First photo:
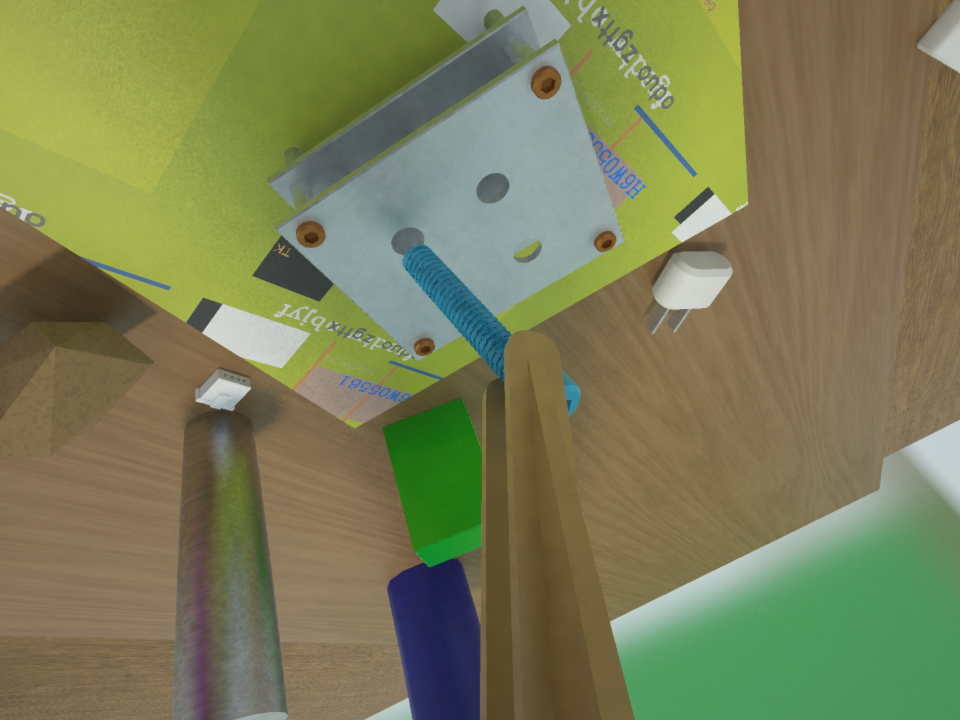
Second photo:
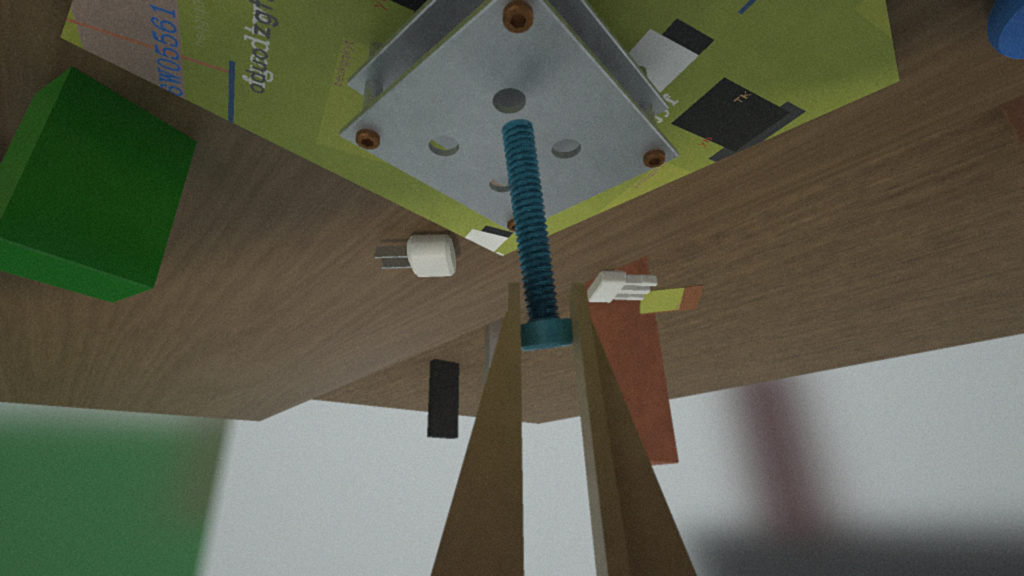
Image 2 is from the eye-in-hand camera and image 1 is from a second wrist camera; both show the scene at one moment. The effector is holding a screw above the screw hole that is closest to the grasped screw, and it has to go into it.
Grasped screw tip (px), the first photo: [416, 257]
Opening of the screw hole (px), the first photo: [407, 241]
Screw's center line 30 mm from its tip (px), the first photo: [486, 334]
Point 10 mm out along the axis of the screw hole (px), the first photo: [417, 267]
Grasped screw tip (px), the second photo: [517, 126]
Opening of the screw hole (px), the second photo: [509, 101]
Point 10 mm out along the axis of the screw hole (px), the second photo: [510, 132]
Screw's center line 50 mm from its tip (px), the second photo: [545, 330]
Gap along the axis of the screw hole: 8.4 mm
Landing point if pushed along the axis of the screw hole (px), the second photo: [516, 100]
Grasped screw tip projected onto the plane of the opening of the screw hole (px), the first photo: [407, 235]
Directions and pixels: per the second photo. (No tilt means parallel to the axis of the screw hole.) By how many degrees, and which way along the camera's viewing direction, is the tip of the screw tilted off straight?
14° toward the camera
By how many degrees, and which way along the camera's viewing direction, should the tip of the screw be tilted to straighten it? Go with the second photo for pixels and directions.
14° away from the camera
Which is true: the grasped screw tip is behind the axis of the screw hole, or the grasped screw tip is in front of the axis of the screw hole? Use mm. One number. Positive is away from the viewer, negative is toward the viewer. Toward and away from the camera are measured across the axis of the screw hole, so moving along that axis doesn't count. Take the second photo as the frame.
-0.2
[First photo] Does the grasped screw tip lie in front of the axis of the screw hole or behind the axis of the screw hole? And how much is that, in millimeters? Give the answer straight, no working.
In front, 1.6 mm
